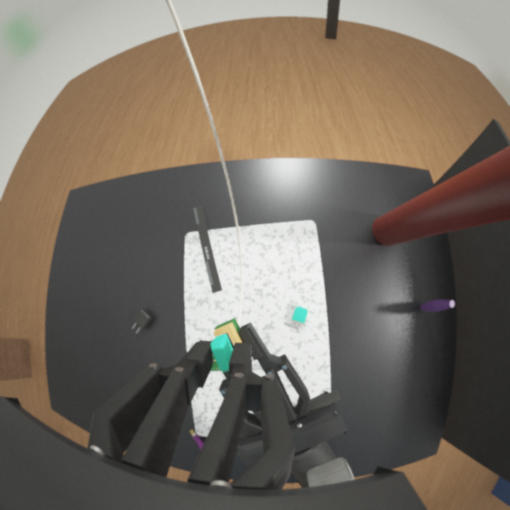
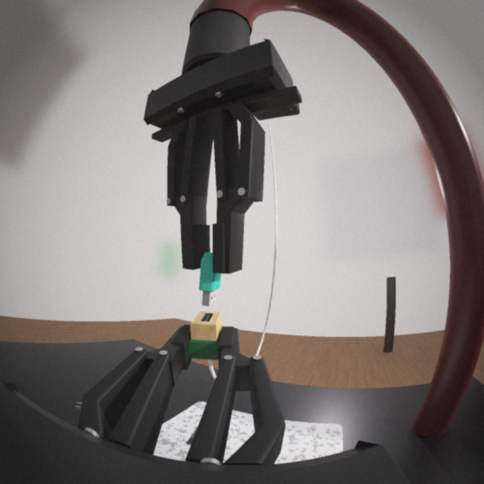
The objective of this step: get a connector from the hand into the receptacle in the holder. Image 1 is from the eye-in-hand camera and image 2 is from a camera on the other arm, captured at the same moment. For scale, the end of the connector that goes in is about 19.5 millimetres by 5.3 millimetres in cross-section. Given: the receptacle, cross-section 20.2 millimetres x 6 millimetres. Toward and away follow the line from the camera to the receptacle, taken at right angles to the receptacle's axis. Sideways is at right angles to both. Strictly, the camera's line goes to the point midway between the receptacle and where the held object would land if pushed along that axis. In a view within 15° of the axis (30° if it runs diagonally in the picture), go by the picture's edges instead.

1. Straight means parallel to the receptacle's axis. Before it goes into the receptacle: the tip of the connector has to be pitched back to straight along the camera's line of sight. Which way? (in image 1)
Toward the lens

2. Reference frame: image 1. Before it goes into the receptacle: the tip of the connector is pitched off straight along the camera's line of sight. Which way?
Away from the lens

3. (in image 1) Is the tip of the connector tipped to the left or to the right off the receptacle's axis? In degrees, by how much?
left, 2.6°

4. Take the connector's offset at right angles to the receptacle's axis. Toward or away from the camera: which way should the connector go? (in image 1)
Away from the camera

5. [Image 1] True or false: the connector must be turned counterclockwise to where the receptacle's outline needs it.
True

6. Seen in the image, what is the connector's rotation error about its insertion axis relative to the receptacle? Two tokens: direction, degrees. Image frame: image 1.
clockwise 5.7

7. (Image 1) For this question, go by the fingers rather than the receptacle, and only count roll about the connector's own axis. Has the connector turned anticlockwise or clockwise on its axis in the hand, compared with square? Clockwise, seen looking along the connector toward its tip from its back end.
anticlockwise
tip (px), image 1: (227, 345)
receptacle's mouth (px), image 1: (229, 344)
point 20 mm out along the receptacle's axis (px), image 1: (224, 351)
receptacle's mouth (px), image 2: (207, 317)
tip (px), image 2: (209, 303)
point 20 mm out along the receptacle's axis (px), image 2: (206, 289)
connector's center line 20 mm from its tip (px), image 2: (211, 275)
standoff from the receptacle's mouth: 10.0 mm
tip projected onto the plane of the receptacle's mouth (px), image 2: (209, 316)
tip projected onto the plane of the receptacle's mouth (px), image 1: (229, 341)
